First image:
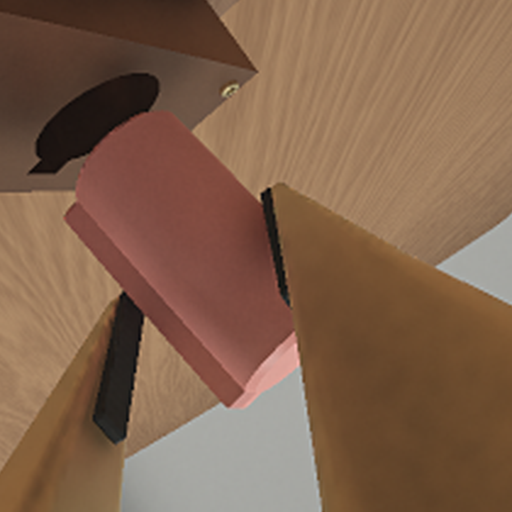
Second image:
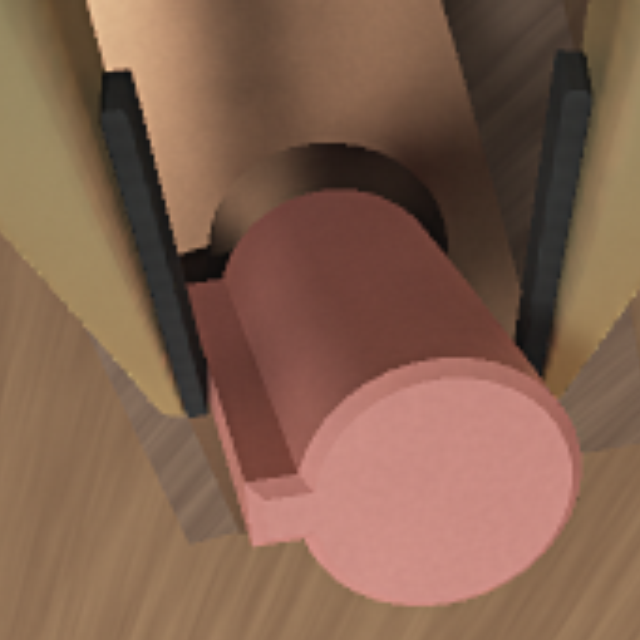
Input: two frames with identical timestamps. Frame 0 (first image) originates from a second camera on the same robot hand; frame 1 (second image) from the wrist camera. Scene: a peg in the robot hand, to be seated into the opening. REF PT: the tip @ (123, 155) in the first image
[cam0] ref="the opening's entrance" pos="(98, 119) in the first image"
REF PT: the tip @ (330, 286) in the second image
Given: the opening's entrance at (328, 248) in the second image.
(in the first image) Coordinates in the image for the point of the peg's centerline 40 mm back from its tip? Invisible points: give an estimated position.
(274, 318)
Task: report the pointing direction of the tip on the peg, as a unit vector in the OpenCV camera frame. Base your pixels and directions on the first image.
[-0.64, -0.68, 0.35]
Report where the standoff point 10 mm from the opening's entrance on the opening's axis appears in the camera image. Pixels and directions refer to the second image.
(328, 283)
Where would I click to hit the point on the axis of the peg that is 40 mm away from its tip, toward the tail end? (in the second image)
(423, 453)
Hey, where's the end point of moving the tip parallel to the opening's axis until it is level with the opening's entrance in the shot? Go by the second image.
(330, 256)
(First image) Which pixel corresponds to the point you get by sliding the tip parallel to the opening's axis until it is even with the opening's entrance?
(101, 120)
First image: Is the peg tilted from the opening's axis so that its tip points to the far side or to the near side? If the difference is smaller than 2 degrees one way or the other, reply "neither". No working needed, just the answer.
far side
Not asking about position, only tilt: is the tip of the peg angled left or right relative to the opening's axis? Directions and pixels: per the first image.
left
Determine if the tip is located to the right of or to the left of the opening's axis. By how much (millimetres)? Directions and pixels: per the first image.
right, 0.5 mm
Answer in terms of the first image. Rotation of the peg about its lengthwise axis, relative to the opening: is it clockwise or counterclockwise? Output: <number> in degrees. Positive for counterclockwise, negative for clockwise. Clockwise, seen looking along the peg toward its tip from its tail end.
-13.7
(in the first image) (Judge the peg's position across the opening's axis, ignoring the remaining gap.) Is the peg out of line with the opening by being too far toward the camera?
No
